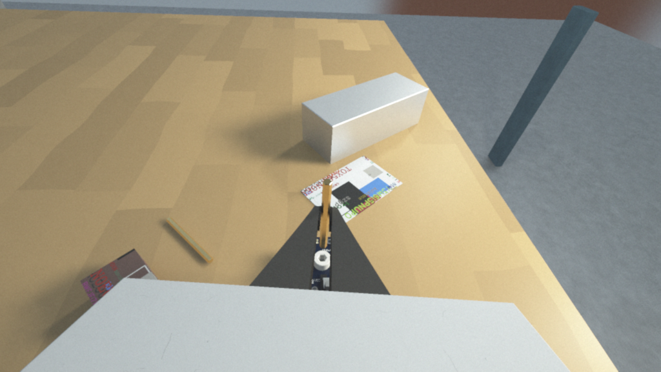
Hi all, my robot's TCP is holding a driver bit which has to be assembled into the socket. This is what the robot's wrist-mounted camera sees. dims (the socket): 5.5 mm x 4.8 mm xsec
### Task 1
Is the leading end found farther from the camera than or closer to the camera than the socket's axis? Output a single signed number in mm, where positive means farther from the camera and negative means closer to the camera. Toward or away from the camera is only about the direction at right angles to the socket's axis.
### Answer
0

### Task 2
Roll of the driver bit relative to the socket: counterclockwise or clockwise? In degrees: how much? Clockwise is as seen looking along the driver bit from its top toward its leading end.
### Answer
Unclear from this view: somewhere between 34° clockwise and 3° counterclockwise. A closer look or another angle would help.

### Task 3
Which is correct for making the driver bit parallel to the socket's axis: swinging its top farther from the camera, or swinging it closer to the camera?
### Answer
Farther

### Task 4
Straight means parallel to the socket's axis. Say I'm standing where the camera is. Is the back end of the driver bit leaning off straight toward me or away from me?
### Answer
Toward

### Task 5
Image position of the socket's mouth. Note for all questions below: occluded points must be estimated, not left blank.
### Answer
(322,257)

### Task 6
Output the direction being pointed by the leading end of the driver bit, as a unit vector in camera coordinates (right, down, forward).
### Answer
[-0.05, 0.67, 0.74]

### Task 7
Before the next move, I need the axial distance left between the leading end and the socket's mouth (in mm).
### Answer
14 mm

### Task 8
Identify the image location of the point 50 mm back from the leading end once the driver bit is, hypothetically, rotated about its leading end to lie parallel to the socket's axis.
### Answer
(325,191)

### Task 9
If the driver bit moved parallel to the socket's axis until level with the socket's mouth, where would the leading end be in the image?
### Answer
(322,257)

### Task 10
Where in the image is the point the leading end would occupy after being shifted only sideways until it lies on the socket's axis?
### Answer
(322,246)

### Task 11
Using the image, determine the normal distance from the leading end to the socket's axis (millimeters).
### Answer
0 mm
